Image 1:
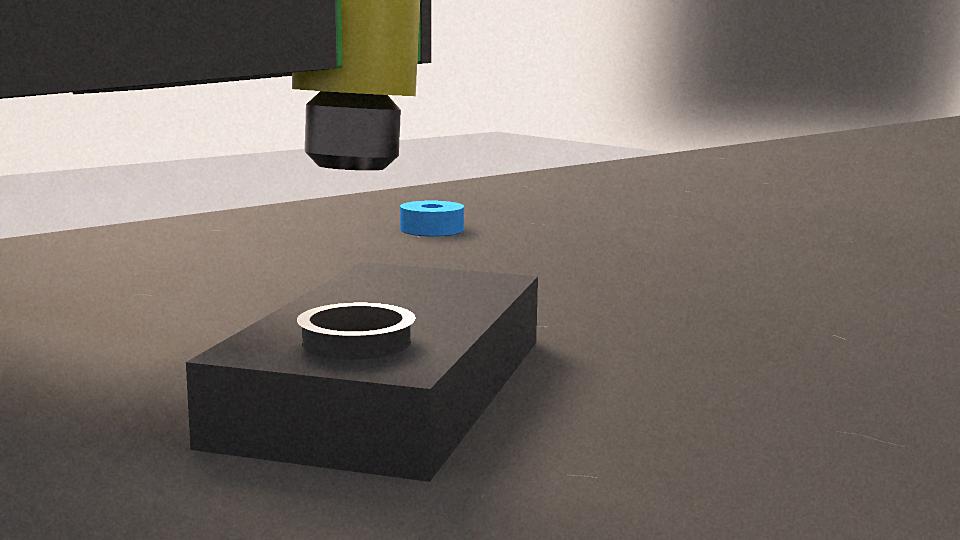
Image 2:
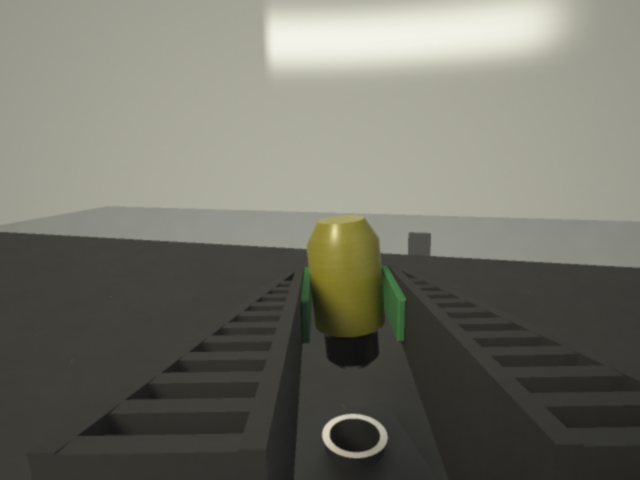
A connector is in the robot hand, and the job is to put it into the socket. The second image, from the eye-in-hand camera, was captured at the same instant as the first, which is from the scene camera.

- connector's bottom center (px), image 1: (351, 167)
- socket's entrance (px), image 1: (356, 318)
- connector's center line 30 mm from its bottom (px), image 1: (357, 4)
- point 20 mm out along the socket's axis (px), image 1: (355, 217)
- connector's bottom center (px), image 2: (353, 360)
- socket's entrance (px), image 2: (354, 434)
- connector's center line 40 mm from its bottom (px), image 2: (343, 245)
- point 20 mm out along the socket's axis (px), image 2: (354, 383)
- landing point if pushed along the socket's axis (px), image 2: (353, 436)
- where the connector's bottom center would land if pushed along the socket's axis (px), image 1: (353, 316)
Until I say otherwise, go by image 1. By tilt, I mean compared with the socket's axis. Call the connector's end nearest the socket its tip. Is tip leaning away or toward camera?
toward
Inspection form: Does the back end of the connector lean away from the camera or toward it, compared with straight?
The back end leans 4° away from the camera.
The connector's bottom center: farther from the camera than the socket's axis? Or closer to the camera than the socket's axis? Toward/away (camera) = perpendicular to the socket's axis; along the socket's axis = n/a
farther
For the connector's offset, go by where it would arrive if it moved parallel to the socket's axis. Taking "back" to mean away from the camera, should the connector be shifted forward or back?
forward
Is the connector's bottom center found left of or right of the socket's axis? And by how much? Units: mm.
left, 0.6 mm
